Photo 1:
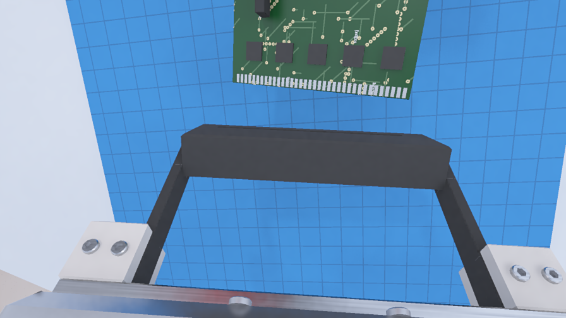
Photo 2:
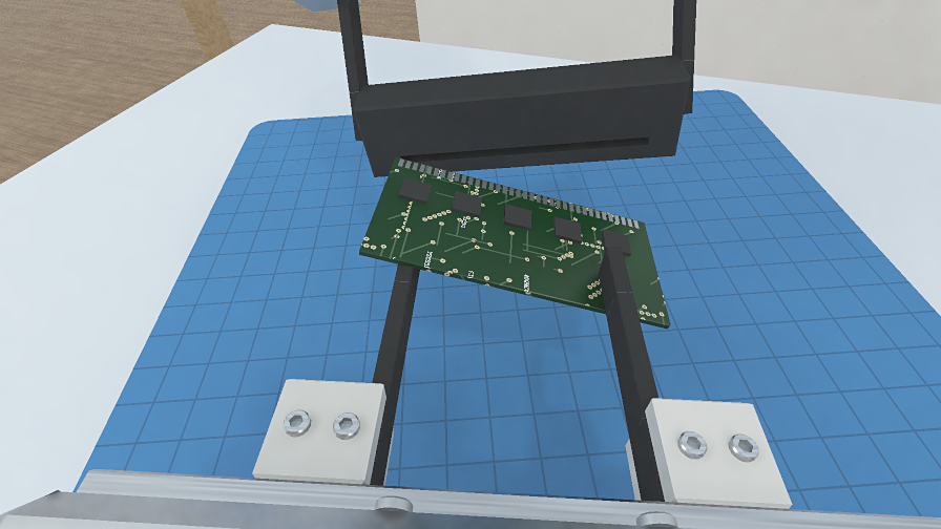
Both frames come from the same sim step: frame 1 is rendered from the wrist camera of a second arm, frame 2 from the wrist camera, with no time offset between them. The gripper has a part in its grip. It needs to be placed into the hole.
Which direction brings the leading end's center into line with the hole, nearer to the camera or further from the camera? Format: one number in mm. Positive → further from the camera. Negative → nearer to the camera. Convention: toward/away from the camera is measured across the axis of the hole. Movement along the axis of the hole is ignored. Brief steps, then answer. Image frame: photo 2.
Photo 2: leading end at [522, 192], hole at [521, 150]
Photo 1: leading end at [311, 90], hole at [309, 131]
Let g be the gap along the axis, d the offset away from photo 2's camera, and s the offset to the right in photo 2
s ≈ 0.1 mm
In photo 2 it looks 11.8 mm out along the axis: 0.53 g + 0.85 d = 11.8
In photo 1 it looks 16.8 mm out along the axis: 0.98 g + 0.17 d = 16.8
Solving: g = 16.5 mm, d = 3.6 mm
So: -3.6
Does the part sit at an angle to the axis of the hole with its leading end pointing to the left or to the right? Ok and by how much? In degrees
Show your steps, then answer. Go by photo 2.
Leading end at [522, 192]
30 mm back along its center line: [520, 263]
If it were straight, that would be at [524, 265]
The difference has a component of 4.0 px to the left
At about 4.1 px/mm, that's 4.0 / 4.1 = 1.0 mm
Its back end leans asin(1.0 / 30) = 2° that way, so its leading end points to the right
So: 2° right
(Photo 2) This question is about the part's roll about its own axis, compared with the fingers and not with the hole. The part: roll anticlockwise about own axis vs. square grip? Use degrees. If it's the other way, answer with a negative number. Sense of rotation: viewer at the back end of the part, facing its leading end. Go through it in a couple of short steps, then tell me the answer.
Across its leading end, its midline runs from [400, 160] to [638, 222]
Square in the fingers, that would run from [400, 183] to [648, 201]
So it's rolled about 13° clockwise
So: -13
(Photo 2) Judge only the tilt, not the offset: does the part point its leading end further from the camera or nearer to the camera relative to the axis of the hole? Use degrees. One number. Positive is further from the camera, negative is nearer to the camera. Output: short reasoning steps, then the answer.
Leading end at [522, 192]
30 mm back along its center line: [520, 263]
If it were straight, that would be at [524, 265]
The difference has a component of 1.8 px nearer to the camera
At about 2.88 px/mm, that's 1.8 / 2.88 = 0.6 mm
Its back end leans asin(0.6 / 30) = 1° that way, so its leading end points further from the camera
So: 1
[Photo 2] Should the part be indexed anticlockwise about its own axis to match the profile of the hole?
Yes
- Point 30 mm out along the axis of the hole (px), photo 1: [314, 54]
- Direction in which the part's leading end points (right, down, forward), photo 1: [-0.07, 0.95, 0.29]
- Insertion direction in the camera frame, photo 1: [-0.04, 0.96, 0.27]
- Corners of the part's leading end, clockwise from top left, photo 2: [401, 158], [639, 220], [636, 224], [400, 162]
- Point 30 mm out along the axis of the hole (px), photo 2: [522, 211]
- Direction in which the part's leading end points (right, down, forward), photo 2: [0.10, -0.69, 0.72]
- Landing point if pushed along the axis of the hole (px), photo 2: [521, 161]
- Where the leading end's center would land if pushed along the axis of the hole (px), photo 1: [308, 129]
